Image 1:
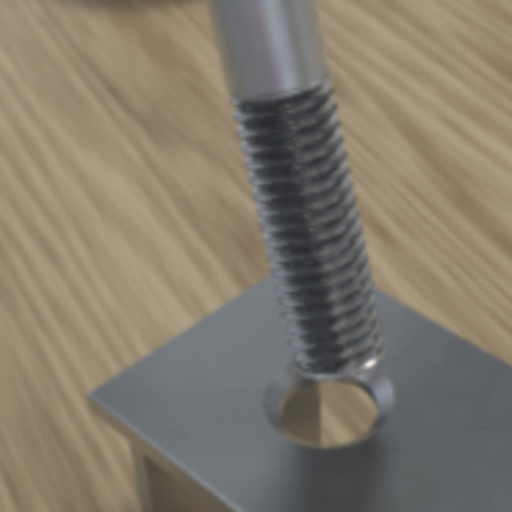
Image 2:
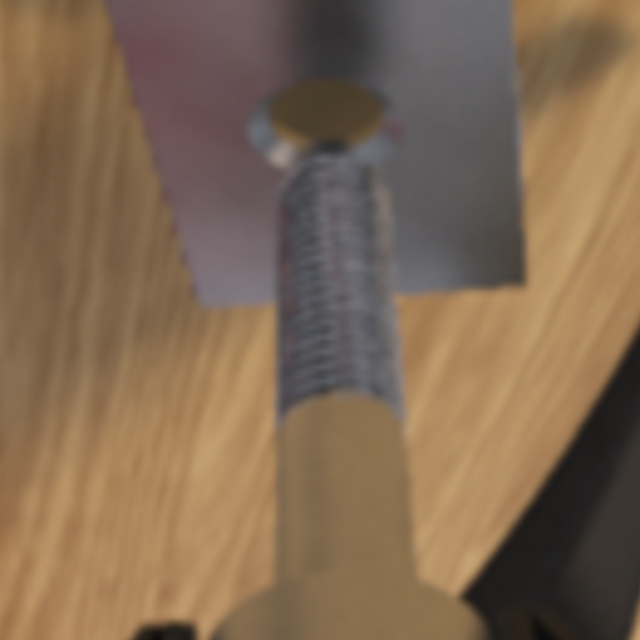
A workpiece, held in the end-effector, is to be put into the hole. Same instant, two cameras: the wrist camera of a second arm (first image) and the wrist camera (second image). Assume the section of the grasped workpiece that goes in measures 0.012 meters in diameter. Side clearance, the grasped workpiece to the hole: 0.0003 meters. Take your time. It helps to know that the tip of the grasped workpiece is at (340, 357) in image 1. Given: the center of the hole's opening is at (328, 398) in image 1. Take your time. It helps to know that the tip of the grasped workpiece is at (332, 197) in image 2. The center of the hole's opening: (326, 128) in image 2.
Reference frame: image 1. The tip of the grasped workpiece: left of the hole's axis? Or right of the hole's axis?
right
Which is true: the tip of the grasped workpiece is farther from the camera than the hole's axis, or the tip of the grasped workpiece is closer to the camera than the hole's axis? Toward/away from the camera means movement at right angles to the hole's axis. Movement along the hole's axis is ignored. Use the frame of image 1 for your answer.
closer
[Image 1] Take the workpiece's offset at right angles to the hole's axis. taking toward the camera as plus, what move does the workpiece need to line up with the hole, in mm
-1 mm
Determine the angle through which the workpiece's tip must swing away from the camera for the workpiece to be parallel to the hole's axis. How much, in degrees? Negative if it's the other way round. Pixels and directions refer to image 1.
14
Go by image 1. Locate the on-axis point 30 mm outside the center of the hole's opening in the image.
(323, 208)
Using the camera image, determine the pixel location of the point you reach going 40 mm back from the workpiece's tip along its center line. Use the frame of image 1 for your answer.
(270, 45)
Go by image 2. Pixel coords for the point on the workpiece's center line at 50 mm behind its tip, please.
(345, 565)
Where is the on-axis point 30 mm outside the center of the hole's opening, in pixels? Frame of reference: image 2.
(326, 372)
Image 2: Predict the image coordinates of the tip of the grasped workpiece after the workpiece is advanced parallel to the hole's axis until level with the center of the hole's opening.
(332, 137)
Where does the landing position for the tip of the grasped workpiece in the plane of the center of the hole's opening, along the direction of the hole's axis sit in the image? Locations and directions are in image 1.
(341, 402)
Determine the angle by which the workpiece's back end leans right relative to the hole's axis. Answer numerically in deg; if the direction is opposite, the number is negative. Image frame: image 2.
1
